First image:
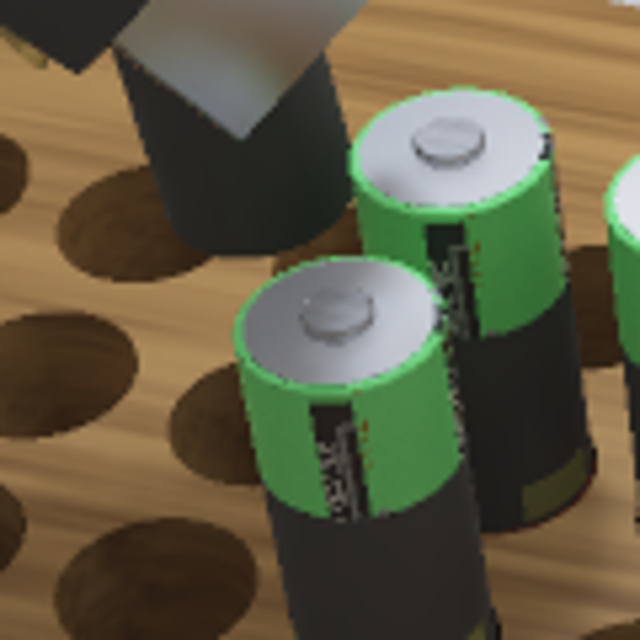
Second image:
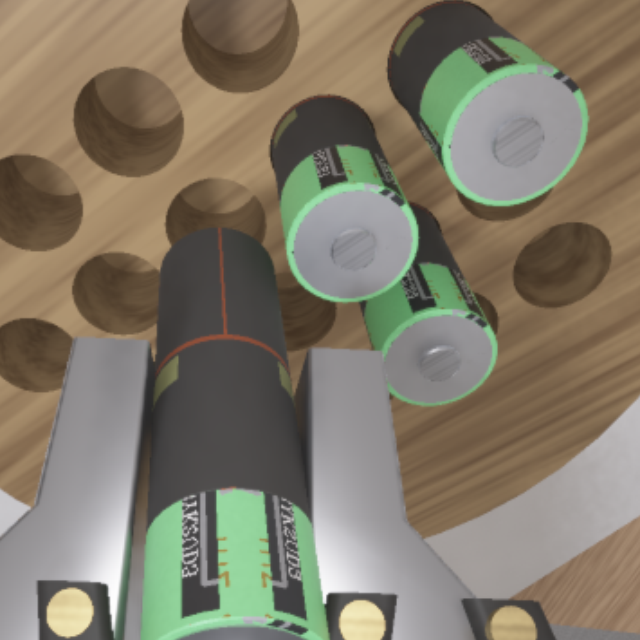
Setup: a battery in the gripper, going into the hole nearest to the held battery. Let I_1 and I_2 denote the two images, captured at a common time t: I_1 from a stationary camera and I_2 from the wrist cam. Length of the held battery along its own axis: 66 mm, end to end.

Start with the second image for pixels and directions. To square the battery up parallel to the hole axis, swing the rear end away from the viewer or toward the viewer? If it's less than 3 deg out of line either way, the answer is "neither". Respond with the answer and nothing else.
Toward
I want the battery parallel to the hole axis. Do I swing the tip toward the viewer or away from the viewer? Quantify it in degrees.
Away, 6 deg
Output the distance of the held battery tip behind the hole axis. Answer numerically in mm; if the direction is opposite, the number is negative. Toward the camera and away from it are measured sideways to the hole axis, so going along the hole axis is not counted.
-4
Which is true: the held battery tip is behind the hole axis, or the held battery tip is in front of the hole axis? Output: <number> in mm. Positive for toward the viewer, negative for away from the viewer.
+4
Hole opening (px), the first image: x=265, y=419
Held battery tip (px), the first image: x=262, y=192
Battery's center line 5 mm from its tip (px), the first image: x=250, y=153
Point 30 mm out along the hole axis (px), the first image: x=216, y=175
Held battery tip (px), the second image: x=217, y=276
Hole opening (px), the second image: x=215, y=226
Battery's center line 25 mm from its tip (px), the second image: x=222, y=383
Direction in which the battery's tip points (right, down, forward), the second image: [-0.05, -0.66, 0.75]
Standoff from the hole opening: 26 mm
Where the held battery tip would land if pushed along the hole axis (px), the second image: x=218, y=207
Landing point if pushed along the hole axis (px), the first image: x=303, y=406
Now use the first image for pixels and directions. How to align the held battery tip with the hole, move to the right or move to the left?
Left
